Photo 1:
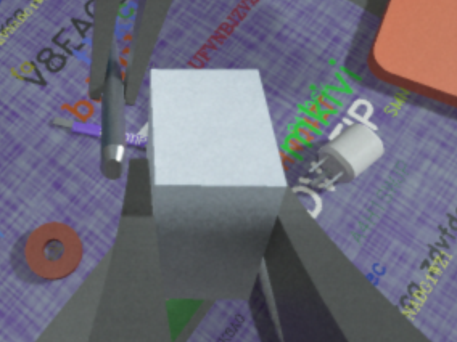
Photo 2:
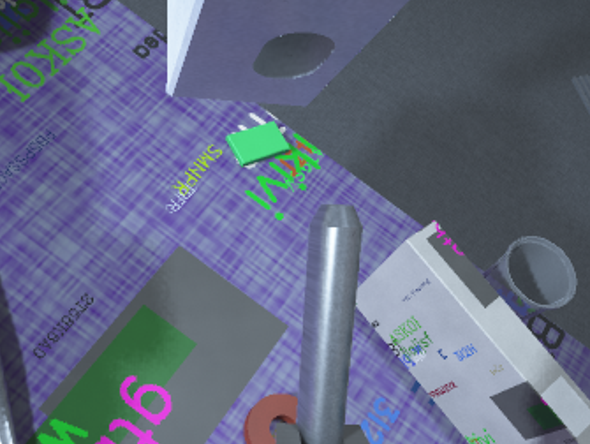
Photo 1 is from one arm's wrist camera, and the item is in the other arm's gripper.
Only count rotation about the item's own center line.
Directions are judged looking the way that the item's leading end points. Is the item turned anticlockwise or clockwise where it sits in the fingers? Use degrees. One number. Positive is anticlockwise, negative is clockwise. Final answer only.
-9
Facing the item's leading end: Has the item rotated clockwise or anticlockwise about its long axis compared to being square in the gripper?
anticlockwise
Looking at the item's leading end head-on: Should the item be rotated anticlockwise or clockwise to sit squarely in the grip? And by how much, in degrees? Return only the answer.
clockwise, 9 degrees
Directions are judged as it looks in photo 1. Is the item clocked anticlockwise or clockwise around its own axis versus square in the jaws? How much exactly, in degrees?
anticlockwise, 9 degrees
